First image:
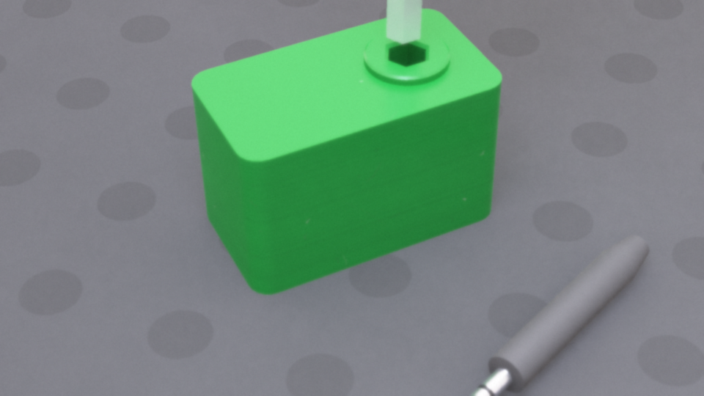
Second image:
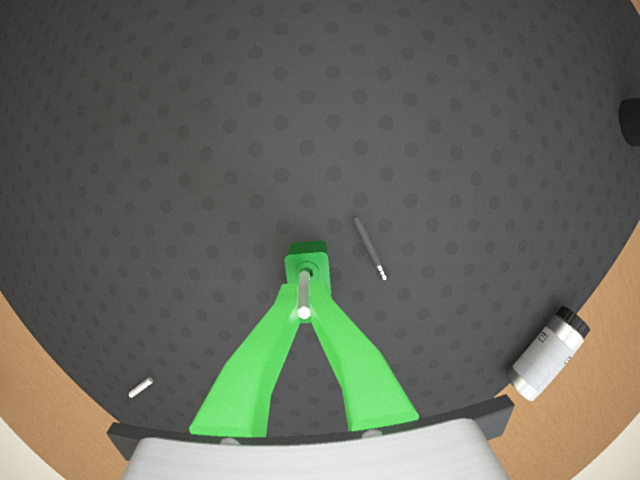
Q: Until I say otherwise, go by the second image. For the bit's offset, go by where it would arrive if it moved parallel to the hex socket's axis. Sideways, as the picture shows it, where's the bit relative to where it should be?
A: Too far left
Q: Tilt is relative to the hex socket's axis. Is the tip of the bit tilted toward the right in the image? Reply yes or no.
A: no
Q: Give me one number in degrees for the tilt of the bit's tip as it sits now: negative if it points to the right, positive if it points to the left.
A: +2°
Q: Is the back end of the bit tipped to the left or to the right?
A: right
